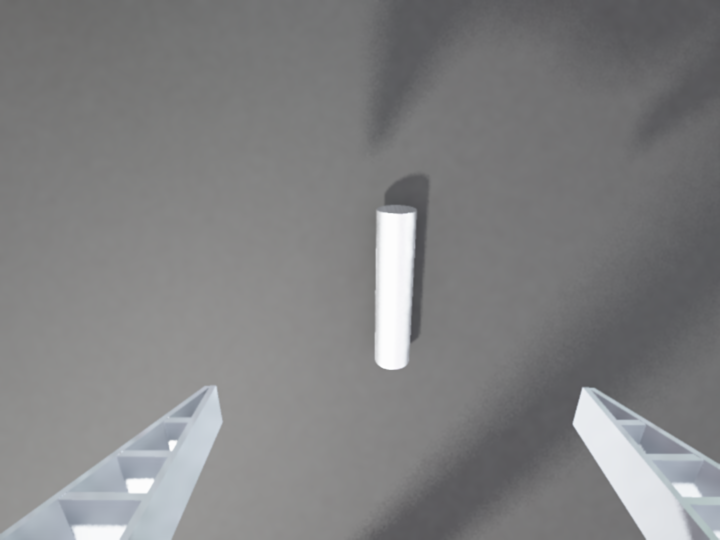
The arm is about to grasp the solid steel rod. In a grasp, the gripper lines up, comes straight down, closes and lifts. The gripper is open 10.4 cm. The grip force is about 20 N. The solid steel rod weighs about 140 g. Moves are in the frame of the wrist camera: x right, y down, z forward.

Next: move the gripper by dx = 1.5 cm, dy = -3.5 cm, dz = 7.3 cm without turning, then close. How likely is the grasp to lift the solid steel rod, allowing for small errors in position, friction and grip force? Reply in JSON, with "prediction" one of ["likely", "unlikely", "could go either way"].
{"prediction": "likely"}

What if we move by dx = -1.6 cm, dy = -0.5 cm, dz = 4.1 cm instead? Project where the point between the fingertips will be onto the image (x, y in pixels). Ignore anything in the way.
(347, 357)

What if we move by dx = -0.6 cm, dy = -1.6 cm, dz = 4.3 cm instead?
(373, 326)

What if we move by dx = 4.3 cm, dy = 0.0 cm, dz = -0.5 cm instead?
(553, 411)

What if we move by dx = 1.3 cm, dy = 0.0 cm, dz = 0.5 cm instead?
(440, 399)

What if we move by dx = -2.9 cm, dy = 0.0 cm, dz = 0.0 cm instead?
(299, 405)

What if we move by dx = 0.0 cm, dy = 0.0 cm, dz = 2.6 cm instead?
(390, 379)

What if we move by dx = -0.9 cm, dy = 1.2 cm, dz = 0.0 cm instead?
(367, 445)

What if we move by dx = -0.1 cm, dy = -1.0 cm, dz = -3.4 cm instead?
(409, 414)
